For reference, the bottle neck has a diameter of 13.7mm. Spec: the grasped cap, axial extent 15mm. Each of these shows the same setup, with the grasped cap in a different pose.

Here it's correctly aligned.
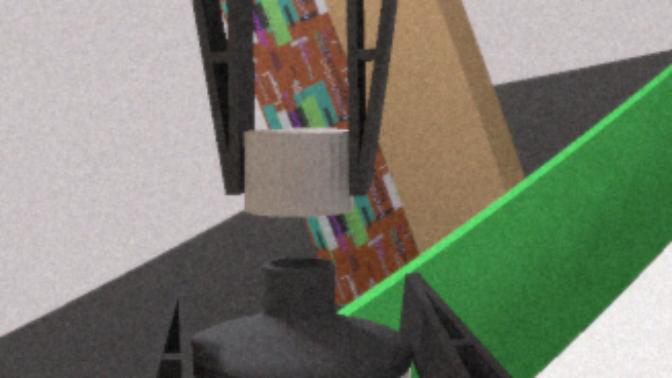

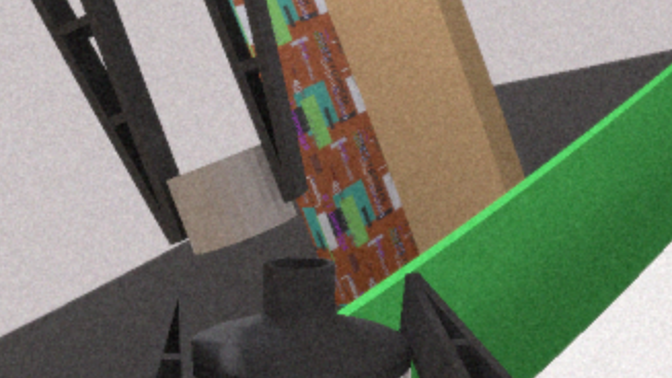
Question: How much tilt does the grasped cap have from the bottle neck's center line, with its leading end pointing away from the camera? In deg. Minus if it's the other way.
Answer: -3

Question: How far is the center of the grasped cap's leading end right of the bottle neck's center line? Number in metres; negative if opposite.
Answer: -0.0100

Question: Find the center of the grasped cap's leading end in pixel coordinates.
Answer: (245, 234)

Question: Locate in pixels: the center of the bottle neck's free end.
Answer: (299, 262)

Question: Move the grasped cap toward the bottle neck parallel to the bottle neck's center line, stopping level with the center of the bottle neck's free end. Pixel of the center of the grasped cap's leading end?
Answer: (246, 264)

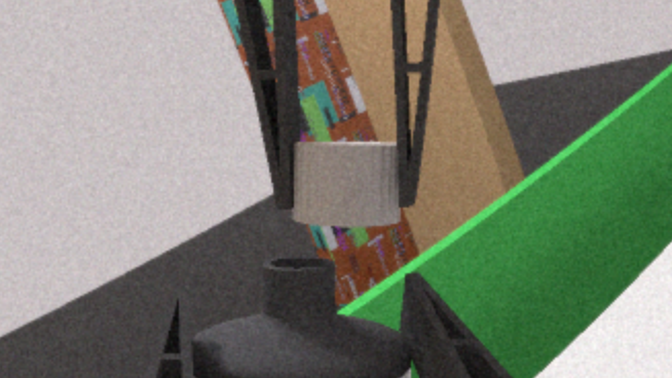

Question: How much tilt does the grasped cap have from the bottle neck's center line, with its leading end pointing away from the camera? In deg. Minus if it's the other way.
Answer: -1

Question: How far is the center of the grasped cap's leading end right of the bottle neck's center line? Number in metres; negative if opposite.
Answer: 0.0089

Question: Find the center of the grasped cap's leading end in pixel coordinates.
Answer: (346, 220)

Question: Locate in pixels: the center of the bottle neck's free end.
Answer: (299, 262)

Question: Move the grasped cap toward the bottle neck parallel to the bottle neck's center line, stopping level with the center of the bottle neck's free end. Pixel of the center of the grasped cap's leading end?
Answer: (346, 259)

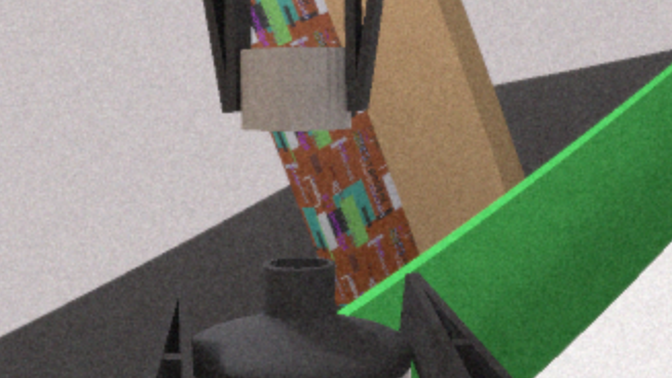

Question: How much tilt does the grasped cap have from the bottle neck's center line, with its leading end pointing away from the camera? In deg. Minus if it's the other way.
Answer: 0

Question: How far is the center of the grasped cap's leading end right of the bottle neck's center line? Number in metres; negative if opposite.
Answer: -0.0004

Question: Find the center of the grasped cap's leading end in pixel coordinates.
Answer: (296, 128)

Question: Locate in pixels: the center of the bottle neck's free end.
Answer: (299, 262)

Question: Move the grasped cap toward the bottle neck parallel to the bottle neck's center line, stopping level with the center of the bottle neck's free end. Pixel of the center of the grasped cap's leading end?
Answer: (297, 263)

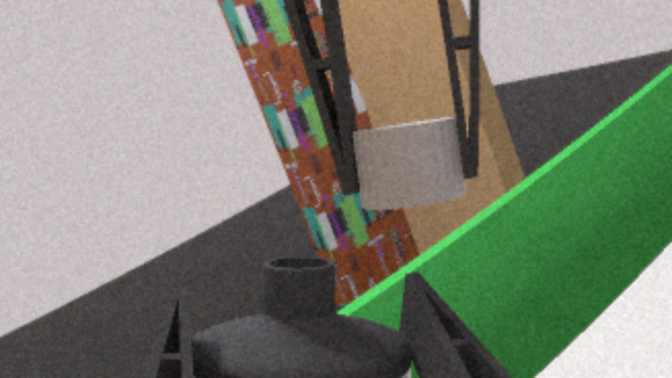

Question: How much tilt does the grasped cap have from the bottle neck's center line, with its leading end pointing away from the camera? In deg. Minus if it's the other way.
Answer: -1

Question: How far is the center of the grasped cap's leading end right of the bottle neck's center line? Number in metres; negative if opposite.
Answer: 0.0220

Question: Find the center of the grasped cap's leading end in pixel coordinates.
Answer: (414, 200)

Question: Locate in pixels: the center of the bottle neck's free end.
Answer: (299, 262)

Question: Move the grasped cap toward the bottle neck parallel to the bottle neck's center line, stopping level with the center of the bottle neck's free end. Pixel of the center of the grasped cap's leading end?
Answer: (413, 255)

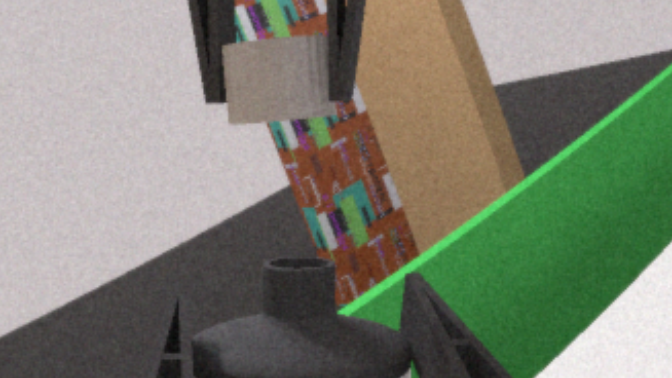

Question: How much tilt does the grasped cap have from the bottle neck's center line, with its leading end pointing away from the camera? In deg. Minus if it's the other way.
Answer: -1

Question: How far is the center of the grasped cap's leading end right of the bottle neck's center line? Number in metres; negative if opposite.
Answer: -0.0029

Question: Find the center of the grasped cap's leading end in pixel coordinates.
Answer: (282, 119)

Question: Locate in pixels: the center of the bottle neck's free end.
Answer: (299, 262)

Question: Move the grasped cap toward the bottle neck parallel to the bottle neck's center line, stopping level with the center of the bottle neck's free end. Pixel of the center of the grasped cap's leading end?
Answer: (283, 261)

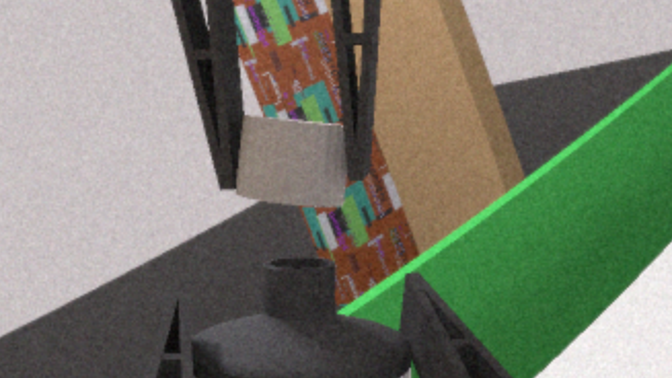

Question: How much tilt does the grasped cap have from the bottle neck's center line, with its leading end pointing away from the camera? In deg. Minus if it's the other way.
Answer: -1

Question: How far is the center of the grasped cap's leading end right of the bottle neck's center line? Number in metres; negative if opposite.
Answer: -0.0019

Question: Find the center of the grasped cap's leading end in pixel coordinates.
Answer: (289, 198)

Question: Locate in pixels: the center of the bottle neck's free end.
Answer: (299, 262)

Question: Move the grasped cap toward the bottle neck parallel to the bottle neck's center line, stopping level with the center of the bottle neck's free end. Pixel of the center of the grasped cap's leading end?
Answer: (289, 262)

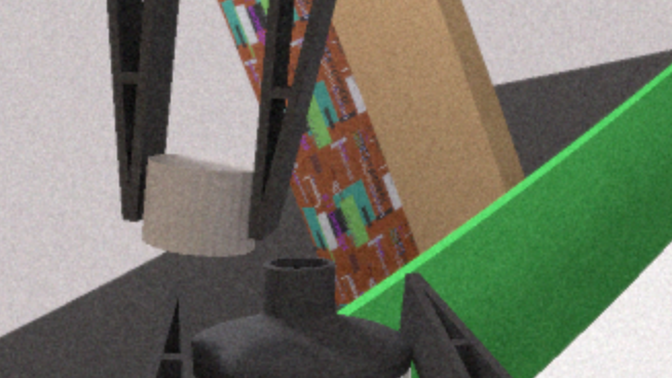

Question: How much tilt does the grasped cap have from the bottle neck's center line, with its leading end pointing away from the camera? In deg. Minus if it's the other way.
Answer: 3

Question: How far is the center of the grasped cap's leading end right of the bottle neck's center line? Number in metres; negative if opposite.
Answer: -0.0187

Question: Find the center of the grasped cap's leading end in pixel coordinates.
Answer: (197, 242)

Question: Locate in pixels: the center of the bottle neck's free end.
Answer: (299, 262)

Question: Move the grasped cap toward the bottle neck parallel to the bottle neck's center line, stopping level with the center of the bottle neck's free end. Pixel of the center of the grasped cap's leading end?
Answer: (198, 271)
